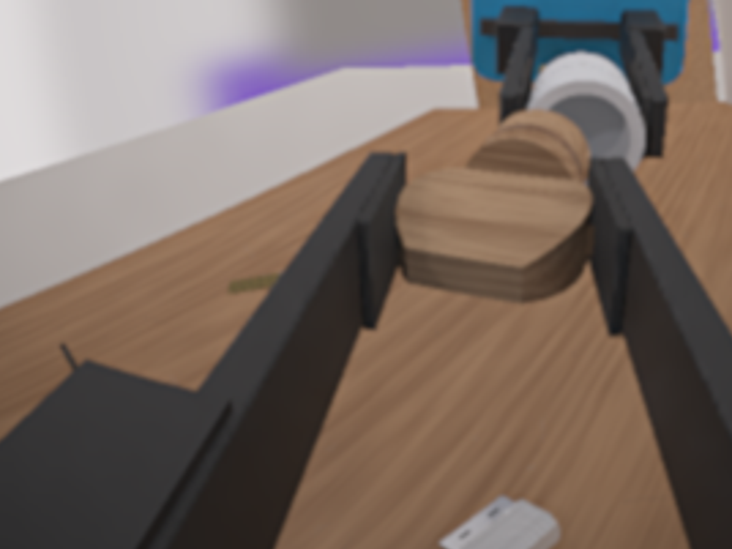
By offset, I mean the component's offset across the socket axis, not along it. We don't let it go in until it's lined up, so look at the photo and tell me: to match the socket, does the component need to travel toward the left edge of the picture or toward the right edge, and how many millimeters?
Toward the right edge, 11.5 mm
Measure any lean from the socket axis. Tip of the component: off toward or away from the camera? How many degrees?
Toward, 2.2°
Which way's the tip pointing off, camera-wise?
Toward the camera.
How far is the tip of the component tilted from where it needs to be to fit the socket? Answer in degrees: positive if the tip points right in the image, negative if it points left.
+9.4°
